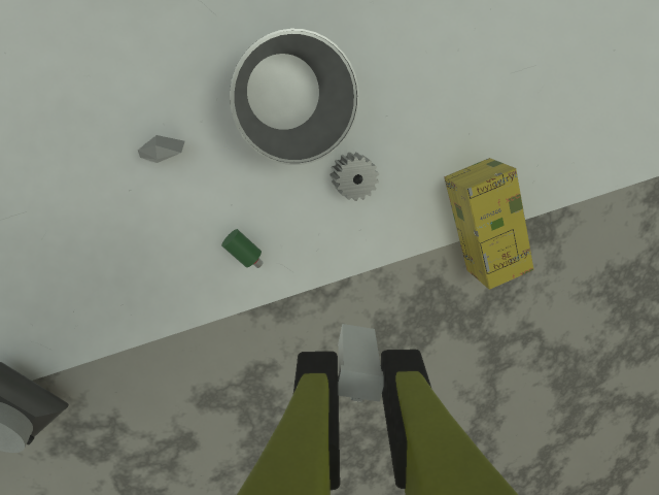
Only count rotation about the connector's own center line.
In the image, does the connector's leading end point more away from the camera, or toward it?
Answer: away
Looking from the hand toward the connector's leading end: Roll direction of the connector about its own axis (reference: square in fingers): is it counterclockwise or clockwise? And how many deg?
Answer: 12° clockwise
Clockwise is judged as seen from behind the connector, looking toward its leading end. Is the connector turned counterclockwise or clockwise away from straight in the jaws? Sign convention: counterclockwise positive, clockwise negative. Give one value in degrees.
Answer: -12
